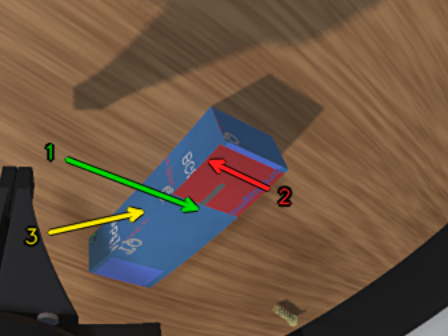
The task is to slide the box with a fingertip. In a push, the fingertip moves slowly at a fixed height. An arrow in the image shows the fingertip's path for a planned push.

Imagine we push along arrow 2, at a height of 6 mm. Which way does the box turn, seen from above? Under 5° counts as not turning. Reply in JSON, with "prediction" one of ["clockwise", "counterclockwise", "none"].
{"prediction": "counterclockwise"}
